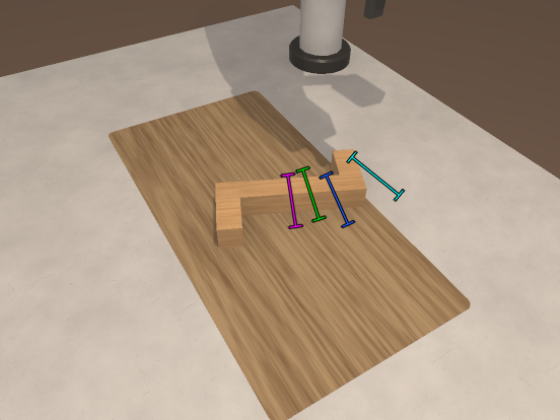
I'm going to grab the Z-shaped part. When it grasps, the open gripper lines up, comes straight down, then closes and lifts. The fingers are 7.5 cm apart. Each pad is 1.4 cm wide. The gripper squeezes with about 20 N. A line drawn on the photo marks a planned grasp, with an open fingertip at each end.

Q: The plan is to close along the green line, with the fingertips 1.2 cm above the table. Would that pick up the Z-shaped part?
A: Yes
